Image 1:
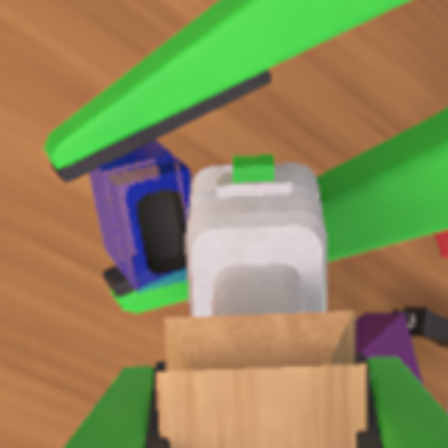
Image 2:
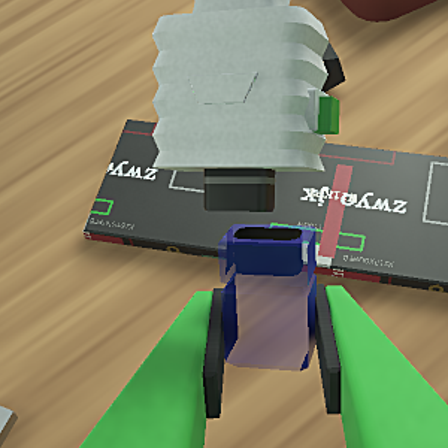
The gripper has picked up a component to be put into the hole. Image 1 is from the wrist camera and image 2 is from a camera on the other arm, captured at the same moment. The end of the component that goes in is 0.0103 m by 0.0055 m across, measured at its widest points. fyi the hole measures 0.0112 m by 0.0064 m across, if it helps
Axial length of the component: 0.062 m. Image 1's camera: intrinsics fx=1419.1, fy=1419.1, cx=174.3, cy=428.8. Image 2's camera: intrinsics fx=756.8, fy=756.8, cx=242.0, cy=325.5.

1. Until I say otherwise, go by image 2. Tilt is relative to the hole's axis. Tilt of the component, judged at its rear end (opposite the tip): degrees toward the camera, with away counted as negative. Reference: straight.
-16°
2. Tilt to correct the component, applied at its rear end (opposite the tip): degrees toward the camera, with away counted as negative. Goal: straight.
16°
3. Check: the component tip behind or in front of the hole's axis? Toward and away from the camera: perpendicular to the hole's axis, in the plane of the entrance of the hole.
In front
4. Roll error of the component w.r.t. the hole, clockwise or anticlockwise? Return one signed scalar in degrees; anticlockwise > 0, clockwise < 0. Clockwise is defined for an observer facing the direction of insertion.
-7
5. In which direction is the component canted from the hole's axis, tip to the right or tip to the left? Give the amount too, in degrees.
Left, 3°
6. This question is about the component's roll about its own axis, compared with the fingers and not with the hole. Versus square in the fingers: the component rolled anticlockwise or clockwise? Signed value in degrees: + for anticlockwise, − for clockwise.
0
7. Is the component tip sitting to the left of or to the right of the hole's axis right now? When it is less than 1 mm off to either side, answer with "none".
Left
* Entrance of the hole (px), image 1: [164, 232]
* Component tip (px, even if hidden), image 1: [255, 242]
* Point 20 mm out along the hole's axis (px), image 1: [204, 275]
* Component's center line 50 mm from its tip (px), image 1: [261, 411]
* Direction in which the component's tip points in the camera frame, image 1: [0.04, -0.44, 0.90]
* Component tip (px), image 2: [238, 211]
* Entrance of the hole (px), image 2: [267, 233]
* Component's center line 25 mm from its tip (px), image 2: [241, 39]
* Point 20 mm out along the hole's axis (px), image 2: [263, 110]
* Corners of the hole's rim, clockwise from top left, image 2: [239, 226], [304, 228], [298, 240], [230, 238]
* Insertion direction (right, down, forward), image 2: [0.05, 0.90, 0.42]
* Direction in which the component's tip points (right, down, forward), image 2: [-0.02, 0.99, 0.15]
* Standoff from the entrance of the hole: 6.8 mm
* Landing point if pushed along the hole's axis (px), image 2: [241, 253]
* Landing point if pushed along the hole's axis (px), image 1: [240, 229]
